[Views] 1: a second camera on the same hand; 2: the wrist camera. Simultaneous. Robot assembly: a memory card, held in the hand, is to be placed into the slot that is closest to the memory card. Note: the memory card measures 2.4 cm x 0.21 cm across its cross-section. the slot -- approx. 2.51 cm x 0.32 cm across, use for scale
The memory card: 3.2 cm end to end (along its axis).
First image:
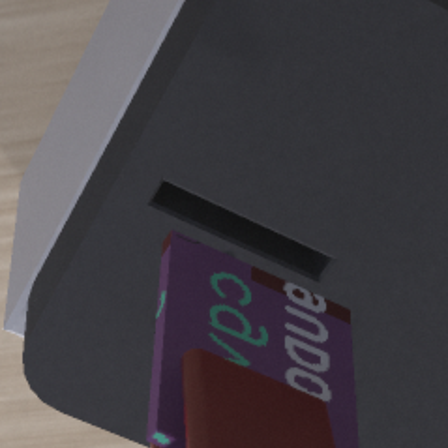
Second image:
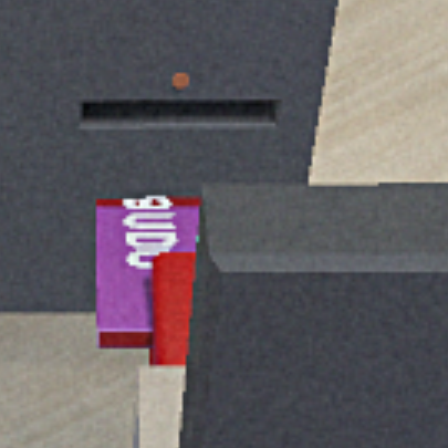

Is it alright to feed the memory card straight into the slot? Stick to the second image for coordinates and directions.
Not yet. Tilt the memory card's tail end 9 deg away from the camera, pivoting on its leading end. Move the memory card 1.0 mm left and 3.3 mm towards the camera. Then guide it straight in.
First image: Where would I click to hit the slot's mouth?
(243, 231)
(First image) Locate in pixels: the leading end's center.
(257, 275)
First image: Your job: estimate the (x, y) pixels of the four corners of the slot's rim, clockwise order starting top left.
(163, 181), (332, 259), (318, 279), (151, 202)
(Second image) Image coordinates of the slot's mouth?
(178, 114)
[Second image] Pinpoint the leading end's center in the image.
(194, 205)
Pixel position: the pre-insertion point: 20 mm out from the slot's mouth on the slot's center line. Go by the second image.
(185, 199)
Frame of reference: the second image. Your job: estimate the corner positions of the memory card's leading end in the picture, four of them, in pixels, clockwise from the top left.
(95, 198), (296, 196), (294, 212), (95, 213)
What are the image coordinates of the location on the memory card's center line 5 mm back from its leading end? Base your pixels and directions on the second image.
(197, 222)
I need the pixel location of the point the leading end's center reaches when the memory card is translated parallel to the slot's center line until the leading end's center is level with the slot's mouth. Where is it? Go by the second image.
(188, 135)
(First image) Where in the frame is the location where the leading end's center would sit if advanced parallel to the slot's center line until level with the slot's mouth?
(246, 207)
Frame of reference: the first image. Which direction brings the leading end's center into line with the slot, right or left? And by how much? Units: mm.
0.8 mm left
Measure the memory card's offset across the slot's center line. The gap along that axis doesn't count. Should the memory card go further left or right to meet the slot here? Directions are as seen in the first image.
left
